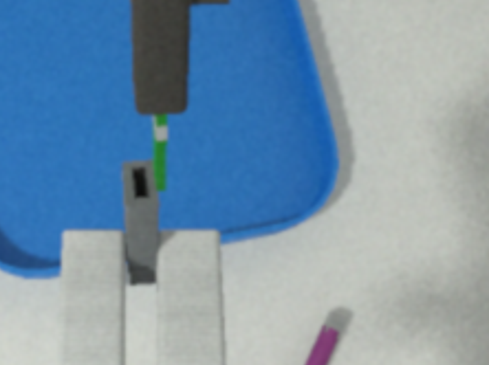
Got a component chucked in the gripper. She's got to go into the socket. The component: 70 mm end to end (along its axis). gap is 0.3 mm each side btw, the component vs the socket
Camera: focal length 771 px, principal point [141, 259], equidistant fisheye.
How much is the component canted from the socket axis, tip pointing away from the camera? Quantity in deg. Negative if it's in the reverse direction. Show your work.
If it were straight, the component would be seen about 37° from end-on
It's seen about 44° from end-on
Its back end leans 44 - 37 = 7° away from the camera, so its tip points toward the camera
Answer: -7
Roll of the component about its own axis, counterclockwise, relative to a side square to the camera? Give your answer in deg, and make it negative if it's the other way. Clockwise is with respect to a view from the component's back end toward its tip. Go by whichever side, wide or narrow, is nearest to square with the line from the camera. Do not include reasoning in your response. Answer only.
+6
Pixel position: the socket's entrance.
[140, 182]
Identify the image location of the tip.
[159, 181]
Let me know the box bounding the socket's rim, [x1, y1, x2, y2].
[131, 167, 149, 198]
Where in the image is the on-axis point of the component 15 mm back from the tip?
[159, 100]
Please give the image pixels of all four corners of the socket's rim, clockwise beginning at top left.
[131, 168], [145, 167], [149, 197], [134, 198]
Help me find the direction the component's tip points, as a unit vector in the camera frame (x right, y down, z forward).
[0.01, 0.62, 0.78]
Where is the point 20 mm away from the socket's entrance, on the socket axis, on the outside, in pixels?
[138, 86]
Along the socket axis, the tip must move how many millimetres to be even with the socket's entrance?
1.4 mm
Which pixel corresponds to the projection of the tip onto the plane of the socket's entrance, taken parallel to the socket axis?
[159, 187]
